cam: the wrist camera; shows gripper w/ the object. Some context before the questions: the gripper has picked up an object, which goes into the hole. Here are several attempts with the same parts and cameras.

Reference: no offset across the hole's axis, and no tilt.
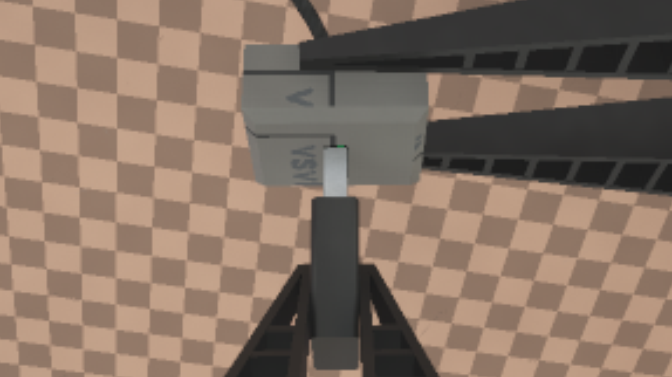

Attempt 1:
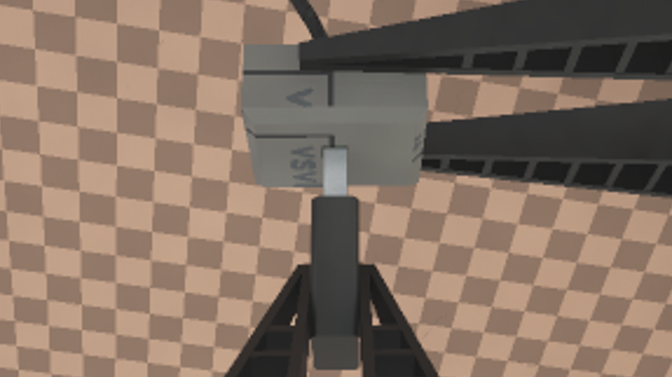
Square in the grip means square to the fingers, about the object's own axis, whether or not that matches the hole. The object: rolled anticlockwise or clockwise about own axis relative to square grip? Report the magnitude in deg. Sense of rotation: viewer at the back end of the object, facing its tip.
0°
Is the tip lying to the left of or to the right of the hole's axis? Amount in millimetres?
0.1 mm right
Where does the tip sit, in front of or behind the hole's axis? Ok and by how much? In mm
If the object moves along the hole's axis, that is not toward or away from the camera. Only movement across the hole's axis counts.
0.1 mm in front
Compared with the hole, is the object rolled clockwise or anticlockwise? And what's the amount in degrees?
0°
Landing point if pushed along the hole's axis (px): (336, 163)
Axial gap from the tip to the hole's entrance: 0.2 mm

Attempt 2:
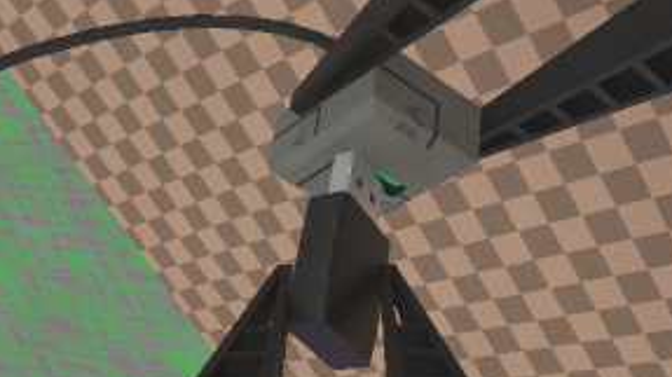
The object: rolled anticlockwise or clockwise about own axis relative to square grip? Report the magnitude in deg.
29° anticlockwise
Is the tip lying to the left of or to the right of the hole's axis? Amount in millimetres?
3.7 mm left
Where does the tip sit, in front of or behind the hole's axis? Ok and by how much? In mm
4.1 mm in front
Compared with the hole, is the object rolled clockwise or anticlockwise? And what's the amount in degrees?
21° clockwise
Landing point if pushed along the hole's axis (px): (360, 166)
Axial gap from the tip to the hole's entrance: 0.9 mm

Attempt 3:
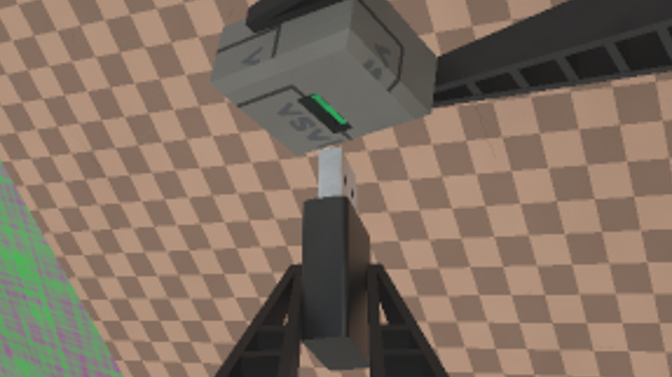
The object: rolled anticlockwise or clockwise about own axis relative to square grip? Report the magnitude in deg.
14° anticlockwise
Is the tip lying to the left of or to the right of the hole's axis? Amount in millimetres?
3.9 mm right
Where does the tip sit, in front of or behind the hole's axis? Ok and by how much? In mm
3.9 mm behind
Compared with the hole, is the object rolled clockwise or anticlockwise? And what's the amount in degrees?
21° clockwise
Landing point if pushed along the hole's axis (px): (343, 128)
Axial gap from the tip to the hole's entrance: 8.1 mm

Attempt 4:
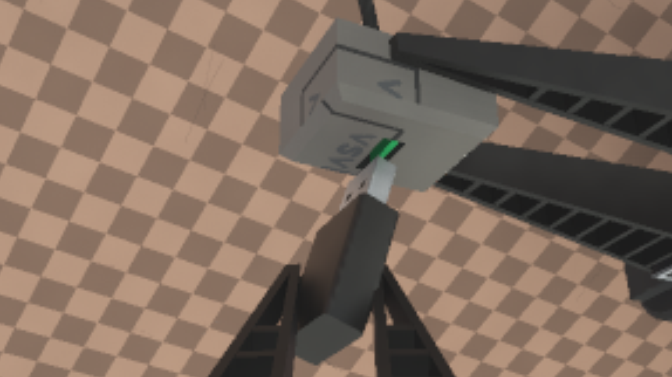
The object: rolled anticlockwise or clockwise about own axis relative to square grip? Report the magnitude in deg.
31° clockwise
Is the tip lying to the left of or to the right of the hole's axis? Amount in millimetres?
1.6 mm left
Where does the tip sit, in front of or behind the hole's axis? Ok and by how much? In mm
4.4 mm behind
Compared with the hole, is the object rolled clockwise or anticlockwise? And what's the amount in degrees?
4° clockwise
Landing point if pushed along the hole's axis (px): (372, 167)
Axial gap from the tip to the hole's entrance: 1.6 mm

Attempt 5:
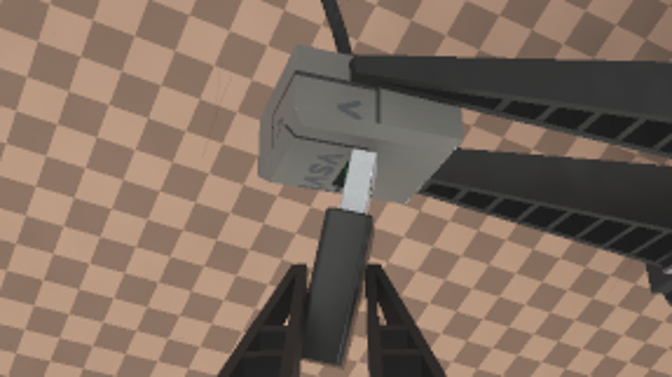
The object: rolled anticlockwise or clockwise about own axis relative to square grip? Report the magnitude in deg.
2° anticlockwise
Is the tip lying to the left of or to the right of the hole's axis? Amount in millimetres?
2.6 mm right
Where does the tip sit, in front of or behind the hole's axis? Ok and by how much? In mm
11.2 mm in front
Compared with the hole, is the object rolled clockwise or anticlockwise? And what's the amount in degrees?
20° anticlockwise
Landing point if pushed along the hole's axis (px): (365, 144)
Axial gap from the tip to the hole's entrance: 3.1 mm

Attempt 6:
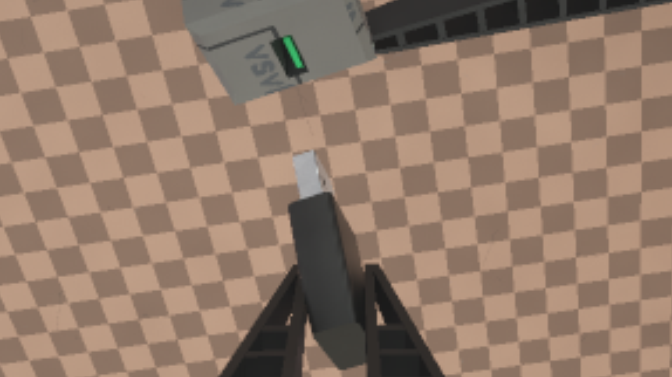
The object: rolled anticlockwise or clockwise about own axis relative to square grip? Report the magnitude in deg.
15° anticlockwise
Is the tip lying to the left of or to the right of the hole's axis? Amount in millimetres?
0.1 mm left
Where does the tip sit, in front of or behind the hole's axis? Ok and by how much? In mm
0.1 mm behind
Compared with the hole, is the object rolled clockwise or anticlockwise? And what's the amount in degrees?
0°
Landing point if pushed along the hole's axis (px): (289, 57)
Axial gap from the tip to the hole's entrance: 29.6 mm

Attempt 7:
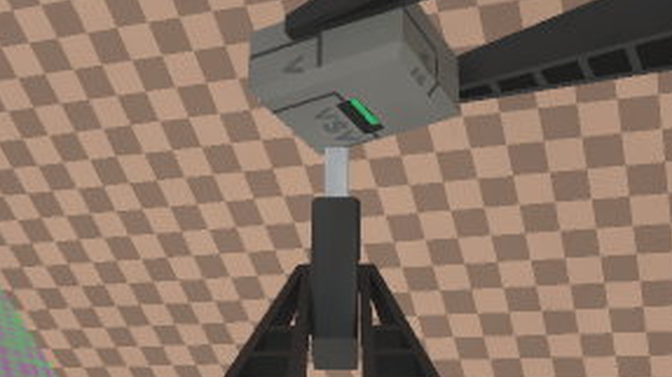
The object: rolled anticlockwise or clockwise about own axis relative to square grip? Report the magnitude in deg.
0°
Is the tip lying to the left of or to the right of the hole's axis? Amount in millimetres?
4.6 mm left
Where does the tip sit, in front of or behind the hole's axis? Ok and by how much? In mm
1.6 mm in front
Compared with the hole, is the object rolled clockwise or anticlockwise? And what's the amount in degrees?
28° clockwise
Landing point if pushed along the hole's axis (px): (337, 112)
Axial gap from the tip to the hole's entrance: 11.6 mm
